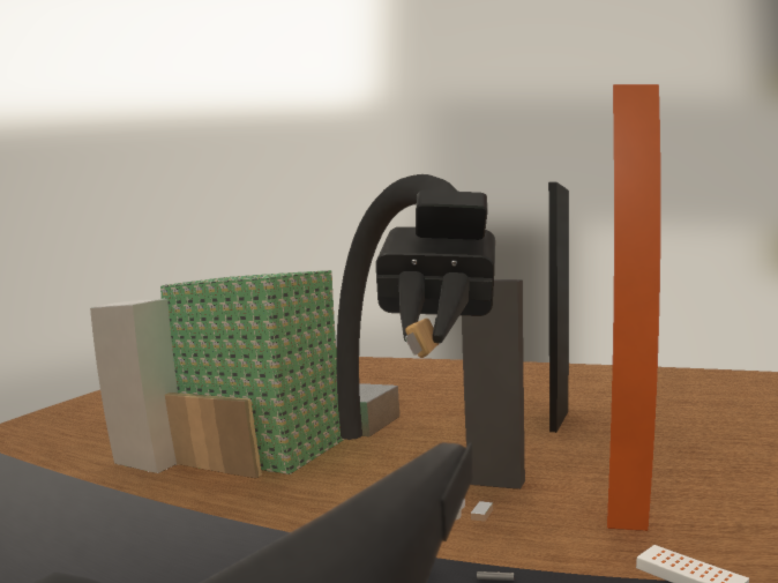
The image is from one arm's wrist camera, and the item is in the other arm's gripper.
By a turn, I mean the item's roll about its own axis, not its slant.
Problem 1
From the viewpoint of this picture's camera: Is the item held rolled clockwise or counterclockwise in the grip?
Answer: Counterclockwise
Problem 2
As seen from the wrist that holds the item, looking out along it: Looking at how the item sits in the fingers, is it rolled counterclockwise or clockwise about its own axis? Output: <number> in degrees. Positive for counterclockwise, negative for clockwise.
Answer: -29
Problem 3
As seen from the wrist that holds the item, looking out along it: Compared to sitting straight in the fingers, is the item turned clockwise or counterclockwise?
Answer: Clockwise
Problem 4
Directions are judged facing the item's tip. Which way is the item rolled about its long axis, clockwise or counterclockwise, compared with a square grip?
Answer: Counterclockwise
